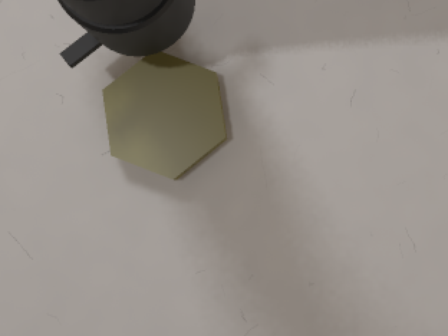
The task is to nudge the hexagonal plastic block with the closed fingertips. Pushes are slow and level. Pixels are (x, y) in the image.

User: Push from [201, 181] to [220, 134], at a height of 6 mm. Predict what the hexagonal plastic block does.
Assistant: It slides, and turns counterclockwise by about 15° (seen from above).
